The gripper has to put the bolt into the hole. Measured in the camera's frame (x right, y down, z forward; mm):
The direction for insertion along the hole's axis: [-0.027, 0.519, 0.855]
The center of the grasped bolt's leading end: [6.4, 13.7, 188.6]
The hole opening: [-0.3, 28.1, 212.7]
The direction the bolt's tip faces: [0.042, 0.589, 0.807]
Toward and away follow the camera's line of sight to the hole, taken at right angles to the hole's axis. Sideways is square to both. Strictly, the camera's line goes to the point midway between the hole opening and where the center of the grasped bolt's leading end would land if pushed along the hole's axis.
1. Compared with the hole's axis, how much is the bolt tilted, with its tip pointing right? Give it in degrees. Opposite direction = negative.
4
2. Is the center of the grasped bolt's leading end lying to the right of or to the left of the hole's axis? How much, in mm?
6.0 mm right
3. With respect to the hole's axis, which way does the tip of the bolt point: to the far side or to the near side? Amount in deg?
5 degrees to the near side
